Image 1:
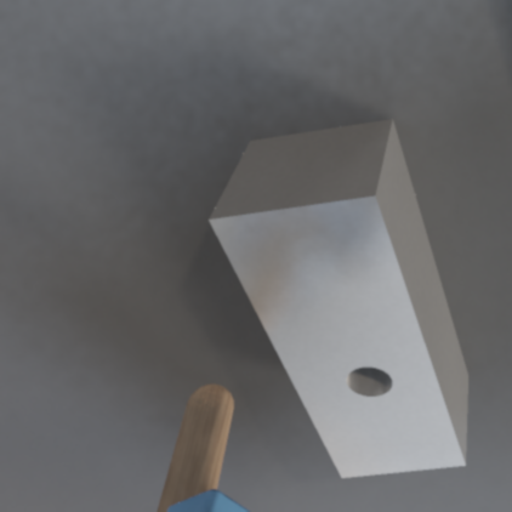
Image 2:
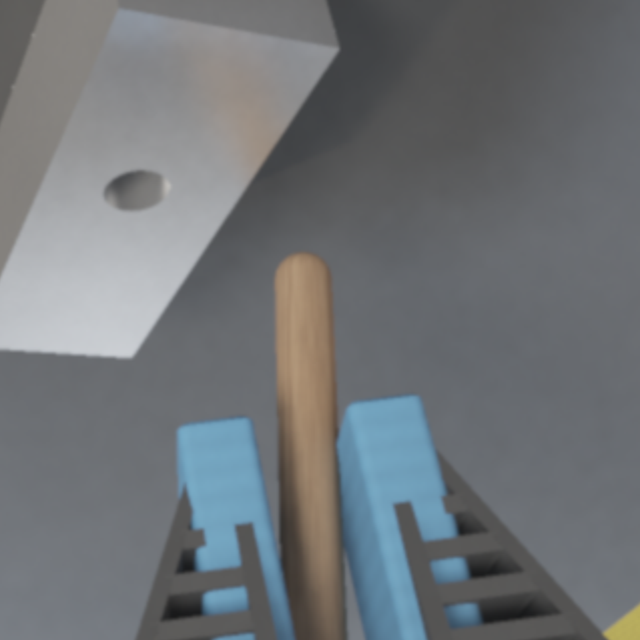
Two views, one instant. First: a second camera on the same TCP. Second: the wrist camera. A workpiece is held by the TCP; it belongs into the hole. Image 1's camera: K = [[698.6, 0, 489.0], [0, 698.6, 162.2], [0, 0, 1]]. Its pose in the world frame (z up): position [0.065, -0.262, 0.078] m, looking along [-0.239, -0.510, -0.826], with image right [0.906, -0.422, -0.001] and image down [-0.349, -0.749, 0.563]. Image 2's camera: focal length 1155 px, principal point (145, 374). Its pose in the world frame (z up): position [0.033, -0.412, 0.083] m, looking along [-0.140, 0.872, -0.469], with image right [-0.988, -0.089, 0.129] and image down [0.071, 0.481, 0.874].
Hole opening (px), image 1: (369, 382)
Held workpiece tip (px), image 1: (214, 390)
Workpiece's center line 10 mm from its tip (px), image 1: (198, 455)
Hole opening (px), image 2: (136, 191)
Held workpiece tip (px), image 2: (302, 257)
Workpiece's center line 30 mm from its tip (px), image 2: (311, 532)
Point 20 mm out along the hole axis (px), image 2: (165, 376)
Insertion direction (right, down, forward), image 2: [-0.13, -0.87, 0.47]
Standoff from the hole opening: 2.2 mm
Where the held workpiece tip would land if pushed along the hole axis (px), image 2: (298, 239)
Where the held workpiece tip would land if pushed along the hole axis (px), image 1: (219, 376)

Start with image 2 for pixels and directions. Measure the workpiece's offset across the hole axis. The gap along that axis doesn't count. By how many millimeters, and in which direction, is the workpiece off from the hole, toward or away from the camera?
13.7 mm away from the camera

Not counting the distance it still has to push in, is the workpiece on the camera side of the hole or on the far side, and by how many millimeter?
On the far side, 13.7 mm.

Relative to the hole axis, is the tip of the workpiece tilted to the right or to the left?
Right

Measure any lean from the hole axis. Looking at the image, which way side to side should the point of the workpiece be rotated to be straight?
Left

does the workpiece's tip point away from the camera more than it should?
yes

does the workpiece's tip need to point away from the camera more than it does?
no

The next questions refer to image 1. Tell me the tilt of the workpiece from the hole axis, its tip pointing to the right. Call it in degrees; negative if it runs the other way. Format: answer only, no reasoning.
-7

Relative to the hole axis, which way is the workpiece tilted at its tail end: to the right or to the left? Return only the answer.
Right
